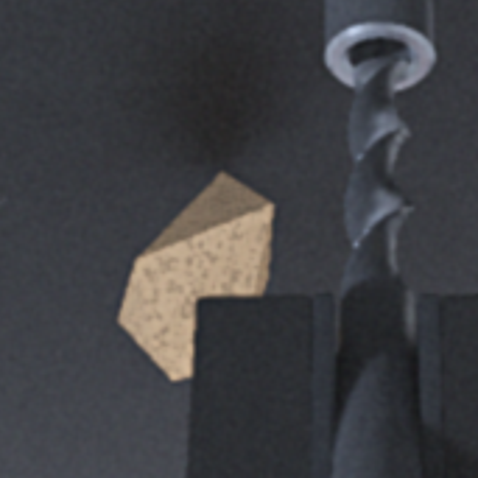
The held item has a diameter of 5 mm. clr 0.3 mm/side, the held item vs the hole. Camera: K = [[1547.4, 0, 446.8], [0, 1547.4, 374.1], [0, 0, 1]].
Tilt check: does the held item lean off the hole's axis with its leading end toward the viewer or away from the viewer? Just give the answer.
away

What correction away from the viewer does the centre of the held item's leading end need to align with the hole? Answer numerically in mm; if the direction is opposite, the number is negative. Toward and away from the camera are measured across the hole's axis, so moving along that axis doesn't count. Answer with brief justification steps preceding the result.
Leading end at (380, 70), hole at (380, 61)
Gap along the axis ≈ 0.7 mm
Pushed straight in, it lands at (380, 63)
Its miss has a component of 1.2 px away from the viewer
Scale that way ≈ 7.28 px/mm
Offset = 1.2 / 7.28 = 0.2 mm
Final answer: -0.2

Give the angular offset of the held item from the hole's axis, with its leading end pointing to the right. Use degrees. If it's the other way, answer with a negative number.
0

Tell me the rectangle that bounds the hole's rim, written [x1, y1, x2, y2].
[347, 41, 412, 81]

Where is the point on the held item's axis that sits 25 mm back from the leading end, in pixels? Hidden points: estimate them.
(379, 213)

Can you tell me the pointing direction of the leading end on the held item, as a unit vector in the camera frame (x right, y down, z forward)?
[-0.03, -0.57, 0.82]

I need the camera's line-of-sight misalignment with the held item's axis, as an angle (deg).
24

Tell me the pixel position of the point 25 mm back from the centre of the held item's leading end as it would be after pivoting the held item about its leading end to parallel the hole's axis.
(382, 331)
